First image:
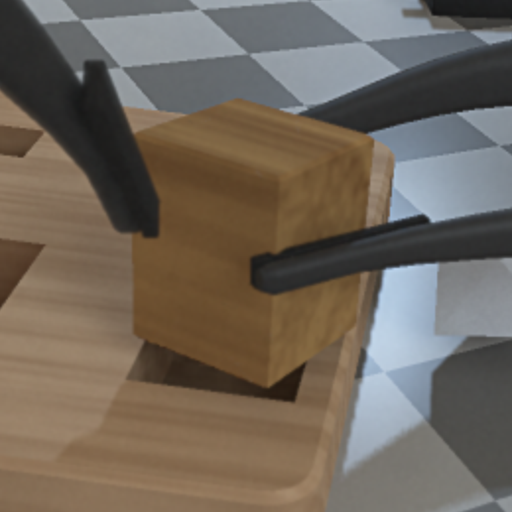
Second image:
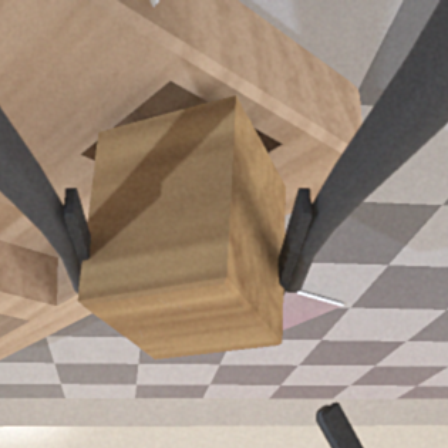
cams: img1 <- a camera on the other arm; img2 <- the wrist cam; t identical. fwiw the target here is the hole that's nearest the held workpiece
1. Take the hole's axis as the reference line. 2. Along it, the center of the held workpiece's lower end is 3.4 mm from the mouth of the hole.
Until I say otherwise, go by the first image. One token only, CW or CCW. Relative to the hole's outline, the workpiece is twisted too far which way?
CW
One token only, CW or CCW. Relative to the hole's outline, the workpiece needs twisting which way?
CCW
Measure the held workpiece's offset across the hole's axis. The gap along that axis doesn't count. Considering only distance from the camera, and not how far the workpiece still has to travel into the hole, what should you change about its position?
Move it farther from the camera
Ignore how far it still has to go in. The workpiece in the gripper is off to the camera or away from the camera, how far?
To the camera, 2 mm.
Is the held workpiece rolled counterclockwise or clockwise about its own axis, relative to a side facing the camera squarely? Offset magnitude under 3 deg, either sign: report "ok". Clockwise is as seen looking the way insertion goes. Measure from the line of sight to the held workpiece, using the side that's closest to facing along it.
clockwise
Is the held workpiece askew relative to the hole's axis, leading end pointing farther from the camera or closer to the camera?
closer
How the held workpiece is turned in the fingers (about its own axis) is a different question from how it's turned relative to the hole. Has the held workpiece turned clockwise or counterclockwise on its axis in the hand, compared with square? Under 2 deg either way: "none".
counterclockwise
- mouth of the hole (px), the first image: (228, 343)
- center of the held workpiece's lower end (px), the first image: (247, 333)
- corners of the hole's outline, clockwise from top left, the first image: (169, 289), (321, 310), (294, 402), (125, 379)
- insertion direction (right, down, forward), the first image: [-0.09, 0.79, 0.60]
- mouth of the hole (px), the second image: (181, 149)
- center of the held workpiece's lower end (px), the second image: (196, 157)
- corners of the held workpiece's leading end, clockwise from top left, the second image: (104, 130), (234, 95), (281, 182), (167, 206)
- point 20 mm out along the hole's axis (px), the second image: (182, 234)
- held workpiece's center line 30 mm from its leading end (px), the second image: (188, 285)
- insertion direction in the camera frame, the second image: [-0.03, -0.97, 0.24]
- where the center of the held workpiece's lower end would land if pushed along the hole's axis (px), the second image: (196, 143)
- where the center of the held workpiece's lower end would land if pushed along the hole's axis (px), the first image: (247, 348)
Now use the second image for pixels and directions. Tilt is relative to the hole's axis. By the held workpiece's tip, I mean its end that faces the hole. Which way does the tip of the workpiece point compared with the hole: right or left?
Right
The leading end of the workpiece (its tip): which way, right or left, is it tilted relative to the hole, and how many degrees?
Right, 5°
